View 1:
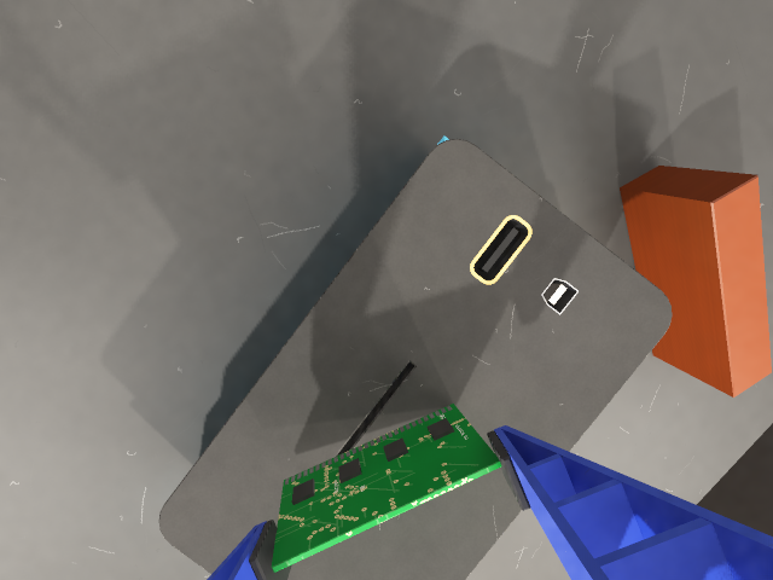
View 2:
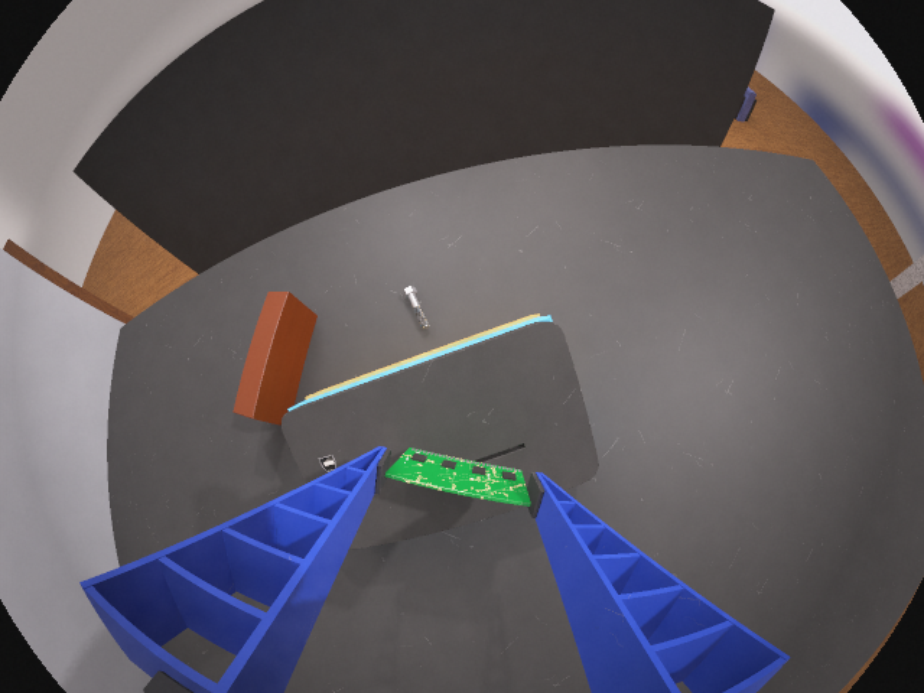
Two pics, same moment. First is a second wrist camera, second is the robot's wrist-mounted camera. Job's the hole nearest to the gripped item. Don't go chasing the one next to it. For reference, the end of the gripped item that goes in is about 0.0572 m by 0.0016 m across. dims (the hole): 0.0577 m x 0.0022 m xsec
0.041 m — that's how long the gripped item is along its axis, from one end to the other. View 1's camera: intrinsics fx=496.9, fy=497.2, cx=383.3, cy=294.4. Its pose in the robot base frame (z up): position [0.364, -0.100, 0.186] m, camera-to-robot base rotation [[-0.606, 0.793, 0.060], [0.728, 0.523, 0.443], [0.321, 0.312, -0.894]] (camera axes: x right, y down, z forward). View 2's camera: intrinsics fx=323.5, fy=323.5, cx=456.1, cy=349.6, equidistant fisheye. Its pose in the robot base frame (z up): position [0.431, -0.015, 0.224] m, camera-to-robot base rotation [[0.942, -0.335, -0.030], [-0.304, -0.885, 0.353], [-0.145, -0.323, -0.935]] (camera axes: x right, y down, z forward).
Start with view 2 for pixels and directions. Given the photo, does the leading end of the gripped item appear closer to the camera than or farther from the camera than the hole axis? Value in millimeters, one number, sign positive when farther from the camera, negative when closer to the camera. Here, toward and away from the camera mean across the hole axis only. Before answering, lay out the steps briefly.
View 2: leading end at (464, 460), hole at (470, 464)
View 1: leading end at (370, 443), hole at (356, 435)
Let g be the gap along the axis, d the offset away from view 2's camera, and s the offset to the right in view 2
s ≈ -2.9 mm
In view 2 it looks -2.0 mm out along the axis: 0.41 g + 0.91 d + 0.02 s = -2.0
In view 1 it looks 1.5 mm out along the axis: 0.34 g - 0.64 d + 0.69 s = 1.5
Solving: g = 3.4 mm, d = -3.7 mm
=> -3.7
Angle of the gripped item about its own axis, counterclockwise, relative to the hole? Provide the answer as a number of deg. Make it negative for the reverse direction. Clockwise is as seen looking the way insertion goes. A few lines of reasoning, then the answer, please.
Across its leading end, its midline runs from (411, 449) to (519, 470)
Matched to the hole, that would run from (414, 475) to (518, 443)
So it's rolled about 30° clockwise
=> -30
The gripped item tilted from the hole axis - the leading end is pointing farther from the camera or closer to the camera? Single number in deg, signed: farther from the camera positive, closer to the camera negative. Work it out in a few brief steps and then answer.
If it were straight, the gripped item would be seen about 24° from end-on
It's seen about 18° from end-on
Its rear end leans 24 - 18 = 6° closer to the camera, so its leading end points farther from the camera
=> 6
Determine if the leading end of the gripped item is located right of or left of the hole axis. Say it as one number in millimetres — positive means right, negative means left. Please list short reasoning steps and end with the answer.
Leading end at (464, 460), hole at (470, 464)
Gap along the axis ≈ 3.3 mm
Pushed straight in, it lands at (464, 458)
Its miss has a component of 5.7 px left
Scale that way ≈ 1.96 px/mm
Offset = 5.7 / 1.96 = 2.9 mm
=> -2.9
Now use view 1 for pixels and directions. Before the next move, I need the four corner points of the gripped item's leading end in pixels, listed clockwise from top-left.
(286, 478), (450, 404), (452, 408), (288, 483)
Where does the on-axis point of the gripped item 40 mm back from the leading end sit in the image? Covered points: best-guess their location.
(388, 513)
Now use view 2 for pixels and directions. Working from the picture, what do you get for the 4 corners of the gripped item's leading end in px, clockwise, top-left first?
(411, 447), (519, 469), (518, 472), (411, 450)
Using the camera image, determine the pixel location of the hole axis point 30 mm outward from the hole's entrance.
(473, 492)
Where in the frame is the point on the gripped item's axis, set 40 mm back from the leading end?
(457, 491)
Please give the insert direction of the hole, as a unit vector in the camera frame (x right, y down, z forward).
[0.01, -0.07, 1.00]
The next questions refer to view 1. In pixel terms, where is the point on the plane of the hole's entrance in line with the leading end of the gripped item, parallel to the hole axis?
(371, 439)
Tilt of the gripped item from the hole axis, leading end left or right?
Left
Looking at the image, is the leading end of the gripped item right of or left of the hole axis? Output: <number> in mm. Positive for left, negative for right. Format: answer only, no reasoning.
-4.6
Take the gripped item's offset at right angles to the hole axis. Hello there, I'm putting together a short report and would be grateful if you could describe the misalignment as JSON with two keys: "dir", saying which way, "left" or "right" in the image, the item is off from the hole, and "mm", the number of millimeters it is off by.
{"dir": "right", "mm": 4.6}
